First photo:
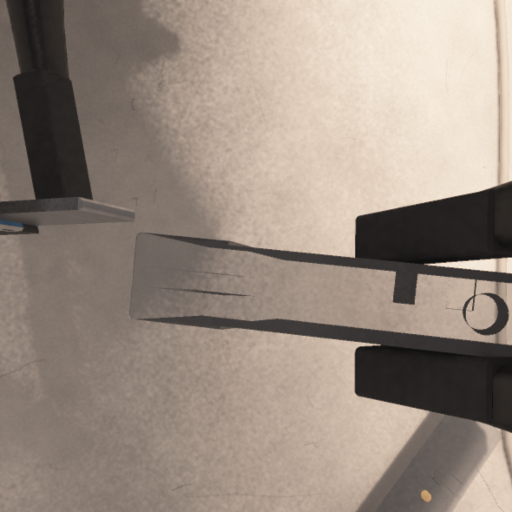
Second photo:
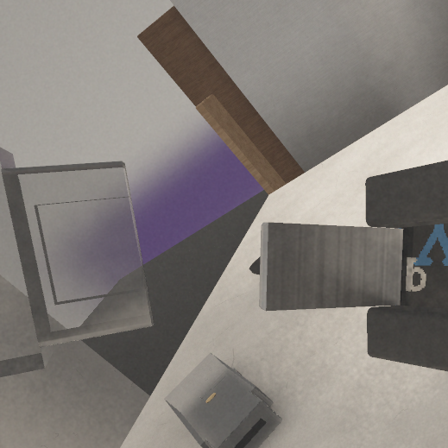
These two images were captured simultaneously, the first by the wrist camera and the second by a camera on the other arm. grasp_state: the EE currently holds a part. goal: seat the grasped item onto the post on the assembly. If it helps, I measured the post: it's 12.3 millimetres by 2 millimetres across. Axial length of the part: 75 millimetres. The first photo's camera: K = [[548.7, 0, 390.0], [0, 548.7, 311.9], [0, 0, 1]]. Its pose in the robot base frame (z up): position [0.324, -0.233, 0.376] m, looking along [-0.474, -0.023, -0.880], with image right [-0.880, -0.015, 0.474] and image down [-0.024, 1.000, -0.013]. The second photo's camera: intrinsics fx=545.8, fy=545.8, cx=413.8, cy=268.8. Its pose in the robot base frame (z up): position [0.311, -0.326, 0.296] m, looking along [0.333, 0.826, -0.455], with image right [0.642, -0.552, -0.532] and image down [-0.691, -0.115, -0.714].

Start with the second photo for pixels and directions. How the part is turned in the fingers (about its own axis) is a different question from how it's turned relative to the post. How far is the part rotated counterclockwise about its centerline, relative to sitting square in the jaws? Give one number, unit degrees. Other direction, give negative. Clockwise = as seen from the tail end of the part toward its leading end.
1
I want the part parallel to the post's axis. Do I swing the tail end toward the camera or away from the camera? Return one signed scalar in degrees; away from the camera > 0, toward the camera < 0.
-6
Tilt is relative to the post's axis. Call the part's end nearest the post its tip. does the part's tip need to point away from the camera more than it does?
yes
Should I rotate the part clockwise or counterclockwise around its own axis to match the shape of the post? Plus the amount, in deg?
0 degrees
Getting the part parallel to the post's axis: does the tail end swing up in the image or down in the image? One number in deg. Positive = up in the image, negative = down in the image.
9
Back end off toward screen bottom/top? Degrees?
Toward screen bottom, 9°
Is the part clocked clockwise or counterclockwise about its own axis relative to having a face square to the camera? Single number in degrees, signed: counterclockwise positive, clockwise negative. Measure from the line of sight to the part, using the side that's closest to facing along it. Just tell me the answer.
-3
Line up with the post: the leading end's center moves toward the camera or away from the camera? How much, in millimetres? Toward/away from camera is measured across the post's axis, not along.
Toward, 11.6 mm
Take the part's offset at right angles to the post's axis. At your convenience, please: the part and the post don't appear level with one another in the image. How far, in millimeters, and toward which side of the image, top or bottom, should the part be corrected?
Toward the bottom, 3.0 mm
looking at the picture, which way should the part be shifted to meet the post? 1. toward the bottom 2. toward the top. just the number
1
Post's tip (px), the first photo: x=110, y=209
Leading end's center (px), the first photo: x=172, y=278
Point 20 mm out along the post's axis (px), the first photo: x=215, y=204
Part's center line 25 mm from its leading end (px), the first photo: x=328, y=295
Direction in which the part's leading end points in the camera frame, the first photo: [-0.99, -0.11, 0.10]
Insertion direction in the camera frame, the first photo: [-0.96, -0.01, 0.27]
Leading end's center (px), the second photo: x=138, y=243
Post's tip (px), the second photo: x=261, y=266
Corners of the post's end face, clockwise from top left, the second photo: x=261, y=225, x=263, y=225, x=261, y=307, x=259, y=306
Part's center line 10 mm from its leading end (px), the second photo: x=56, y=253
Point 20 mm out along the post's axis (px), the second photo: x=94, y=265
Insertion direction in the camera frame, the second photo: [0.83, 0.00, 0.56]
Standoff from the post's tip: 13.9 mm
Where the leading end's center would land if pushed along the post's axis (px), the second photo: x=237, y=245
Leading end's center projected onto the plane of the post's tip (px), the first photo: x=99, y=279
